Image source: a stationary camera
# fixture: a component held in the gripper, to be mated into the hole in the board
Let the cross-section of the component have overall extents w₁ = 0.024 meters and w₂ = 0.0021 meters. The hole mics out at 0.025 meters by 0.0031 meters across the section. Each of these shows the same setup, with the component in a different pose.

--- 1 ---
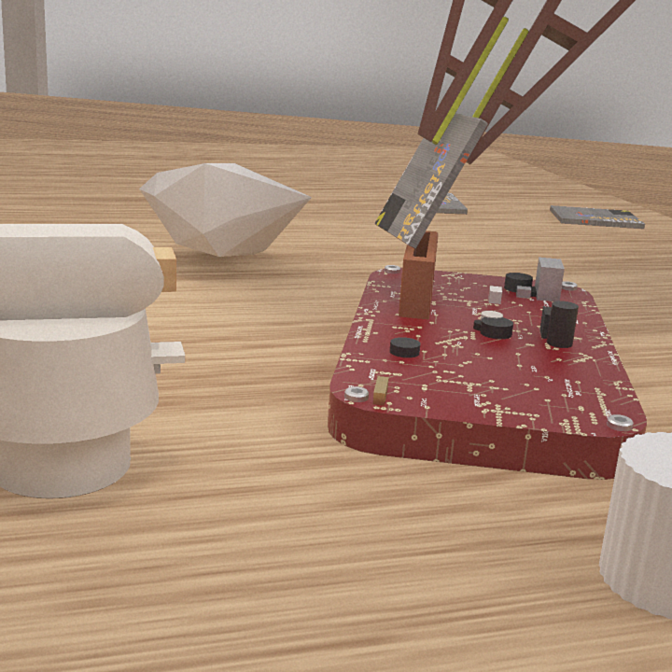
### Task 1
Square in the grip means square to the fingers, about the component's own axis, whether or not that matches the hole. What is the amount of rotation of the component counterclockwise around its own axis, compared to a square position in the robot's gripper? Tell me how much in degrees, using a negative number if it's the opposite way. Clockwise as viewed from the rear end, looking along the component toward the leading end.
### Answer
23
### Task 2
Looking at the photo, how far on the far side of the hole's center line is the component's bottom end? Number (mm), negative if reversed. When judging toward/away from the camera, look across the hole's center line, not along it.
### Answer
1.7
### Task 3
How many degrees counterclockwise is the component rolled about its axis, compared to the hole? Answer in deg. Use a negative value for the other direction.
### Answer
23
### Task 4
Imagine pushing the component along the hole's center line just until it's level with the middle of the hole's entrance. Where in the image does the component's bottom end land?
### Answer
[393, 239]
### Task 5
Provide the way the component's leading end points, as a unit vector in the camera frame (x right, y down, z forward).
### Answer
[-0.49, 0.86, 0.14]

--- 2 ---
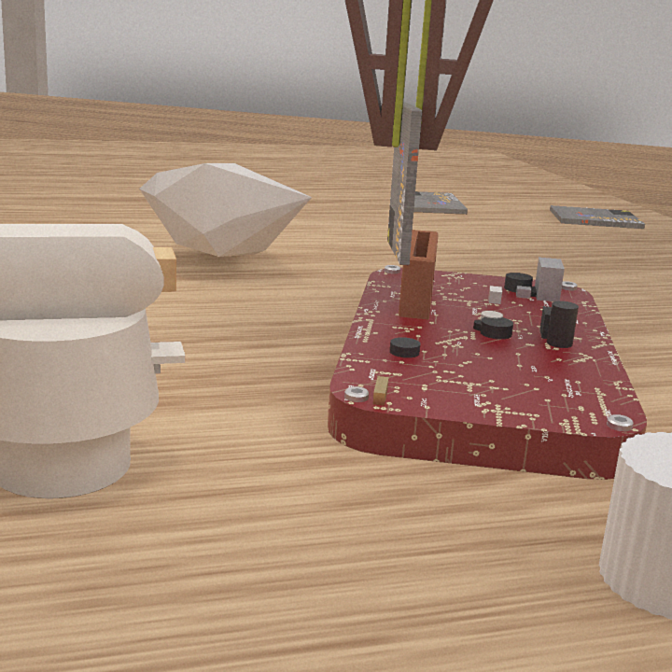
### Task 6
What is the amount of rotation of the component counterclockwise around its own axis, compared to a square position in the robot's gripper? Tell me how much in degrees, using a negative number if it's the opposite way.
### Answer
11
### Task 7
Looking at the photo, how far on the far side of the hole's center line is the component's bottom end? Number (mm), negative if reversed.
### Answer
-12.9
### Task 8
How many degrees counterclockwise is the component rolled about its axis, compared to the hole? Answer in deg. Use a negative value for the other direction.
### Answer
11
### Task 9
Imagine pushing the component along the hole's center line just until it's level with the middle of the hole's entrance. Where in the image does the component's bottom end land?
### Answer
[397, 255]
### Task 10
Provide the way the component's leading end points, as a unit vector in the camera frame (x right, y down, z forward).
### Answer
[-0.06, 0.95, 0.30]

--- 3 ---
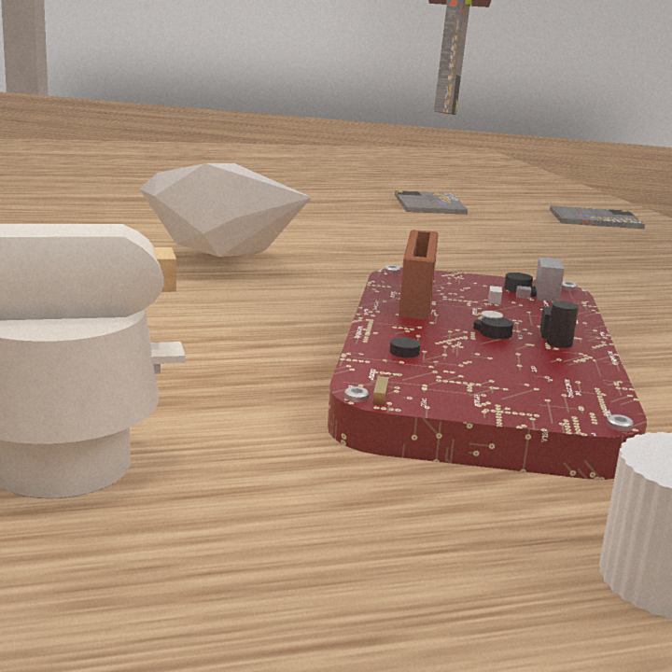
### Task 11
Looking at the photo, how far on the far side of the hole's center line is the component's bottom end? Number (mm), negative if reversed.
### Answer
2.4
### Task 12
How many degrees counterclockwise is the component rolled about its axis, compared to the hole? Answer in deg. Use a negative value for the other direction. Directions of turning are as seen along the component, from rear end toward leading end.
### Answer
-7
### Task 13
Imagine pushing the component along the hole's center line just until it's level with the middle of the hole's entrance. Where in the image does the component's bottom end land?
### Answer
[432, 242]
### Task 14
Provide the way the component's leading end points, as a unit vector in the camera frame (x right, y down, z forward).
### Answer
[-0.10, 0.97, 0.23]

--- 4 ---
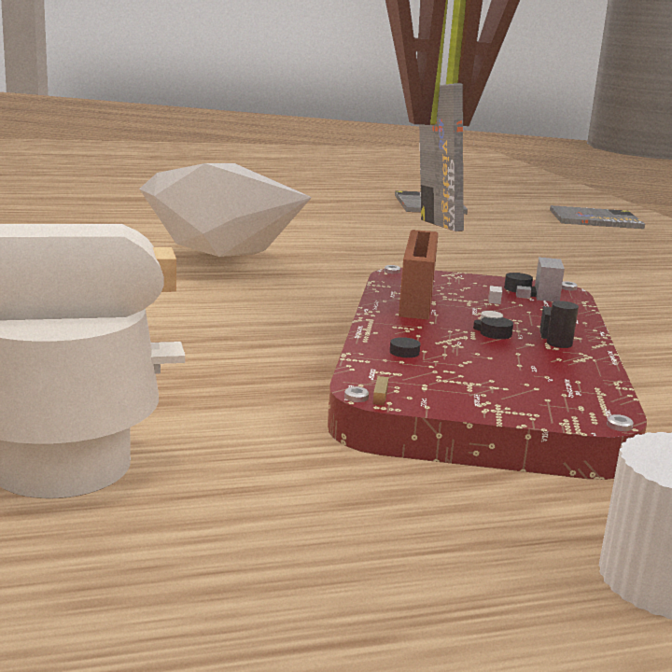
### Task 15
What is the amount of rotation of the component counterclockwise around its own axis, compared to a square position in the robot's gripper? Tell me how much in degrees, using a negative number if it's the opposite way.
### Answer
0
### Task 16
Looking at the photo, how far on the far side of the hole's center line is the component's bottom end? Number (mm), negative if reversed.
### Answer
2.2
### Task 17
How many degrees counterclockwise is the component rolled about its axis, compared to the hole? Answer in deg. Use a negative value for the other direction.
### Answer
21
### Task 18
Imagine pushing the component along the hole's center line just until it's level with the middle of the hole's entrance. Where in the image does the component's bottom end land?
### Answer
[439, 243]
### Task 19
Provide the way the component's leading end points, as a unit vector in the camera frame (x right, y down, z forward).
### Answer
[0.04, 0.97, 0.24]

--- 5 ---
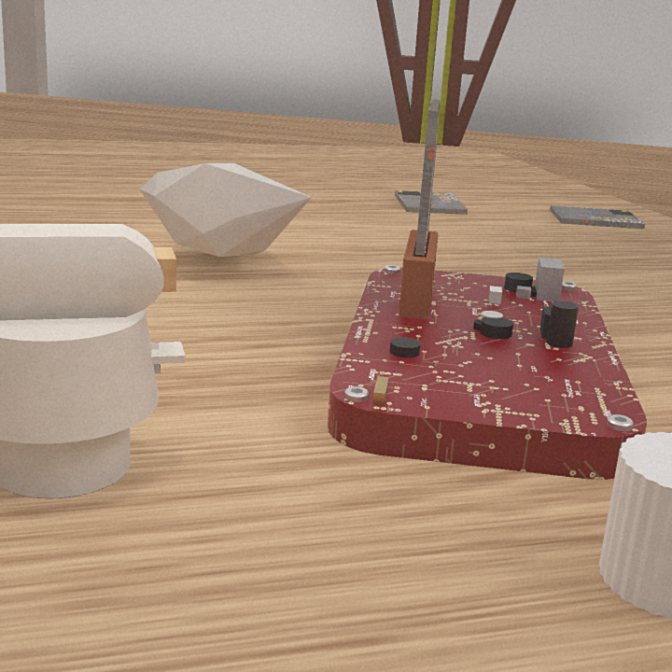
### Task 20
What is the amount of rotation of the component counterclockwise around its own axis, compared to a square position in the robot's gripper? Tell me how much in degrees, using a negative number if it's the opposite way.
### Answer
0
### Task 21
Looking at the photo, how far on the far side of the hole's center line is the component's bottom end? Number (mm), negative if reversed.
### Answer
0.0
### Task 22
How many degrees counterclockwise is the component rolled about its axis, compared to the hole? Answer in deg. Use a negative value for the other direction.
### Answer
0
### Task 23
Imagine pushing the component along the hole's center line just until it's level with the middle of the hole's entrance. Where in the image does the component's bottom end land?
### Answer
[422, 243]
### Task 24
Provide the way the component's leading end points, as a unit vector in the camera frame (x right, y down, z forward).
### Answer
[-0.06, 0.94, 0.34]

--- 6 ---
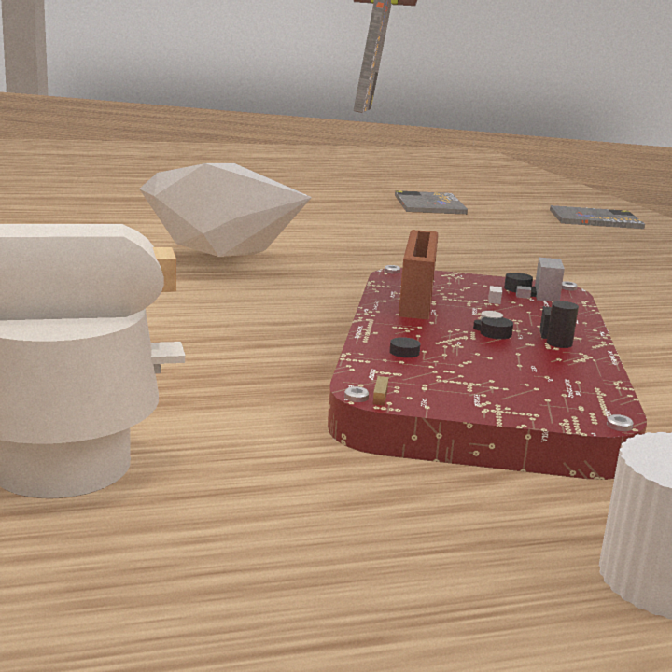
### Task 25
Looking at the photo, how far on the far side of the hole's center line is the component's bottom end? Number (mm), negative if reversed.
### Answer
3.1
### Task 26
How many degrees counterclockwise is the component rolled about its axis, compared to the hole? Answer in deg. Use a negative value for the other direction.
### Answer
1
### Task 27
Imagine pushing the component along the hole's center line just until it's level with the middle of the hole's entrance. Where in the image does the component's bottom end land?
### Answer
[353, 235]
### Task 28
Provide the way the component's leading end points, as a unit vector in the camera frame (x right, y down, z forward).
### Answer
[-0.19, 0.94, 0.28]
